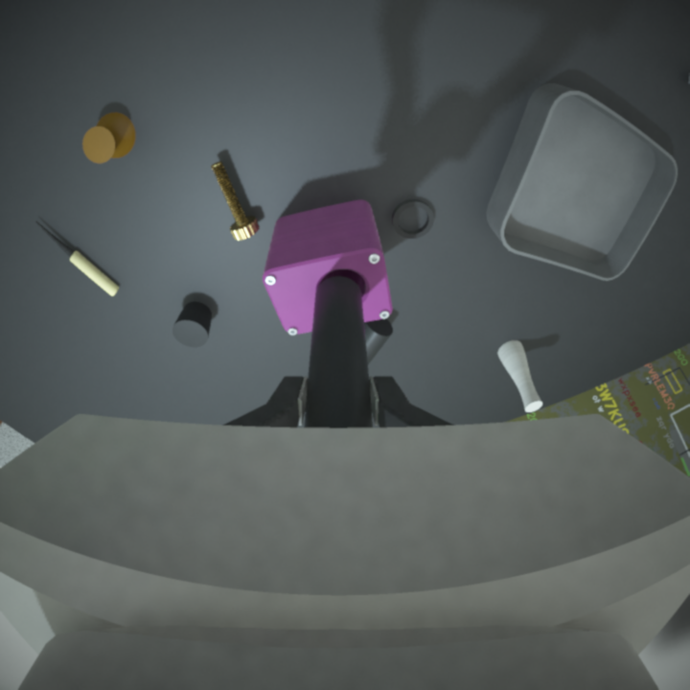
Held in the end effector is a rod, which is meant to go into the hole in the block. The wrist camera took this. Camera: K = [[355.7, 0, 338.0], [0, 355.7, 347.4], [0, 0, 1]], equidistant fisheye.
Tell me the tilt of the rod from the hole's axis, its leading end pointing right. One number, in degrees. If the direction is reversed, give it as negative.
+2
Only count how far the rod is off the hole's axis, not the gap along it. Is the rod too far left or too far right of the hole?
left
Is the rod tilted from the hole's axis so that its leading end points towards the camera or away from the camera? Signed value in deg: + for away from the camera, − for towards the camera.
+5
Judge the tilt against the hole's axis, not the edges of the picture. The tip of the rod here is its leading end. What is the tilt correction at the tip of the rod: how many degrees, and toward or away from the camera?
5° toward the camera
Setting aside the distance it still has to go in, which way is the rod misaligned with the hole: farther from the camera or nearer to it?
Farther
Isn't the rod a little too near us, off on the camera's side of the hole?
No
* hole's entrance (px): (342, 290)
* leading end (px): (338, 296)
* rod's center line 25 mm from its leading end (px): (338, 323)
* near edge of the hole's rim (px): (341, 271)
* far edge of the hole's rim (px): (343, 308)
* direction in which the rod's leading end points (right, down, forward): [0.00, -0.67, 0.74]
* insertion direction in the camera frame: [-0.03, -0.73, 0.68]
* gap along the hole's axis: 2.3 mm
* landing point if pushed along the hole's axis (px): (338, 293)
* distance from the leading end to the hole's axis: 3.5 mm
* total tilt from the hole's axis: 6°
